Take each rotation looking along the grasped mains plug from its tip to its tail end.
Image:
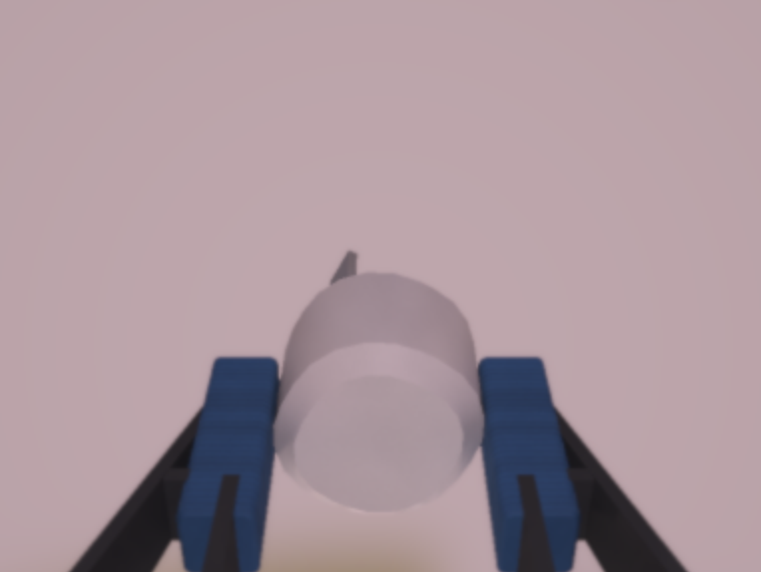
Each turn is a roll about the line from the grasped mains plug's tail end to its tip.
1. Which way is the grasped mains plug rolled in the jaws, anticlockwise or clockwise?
Anticlockwise
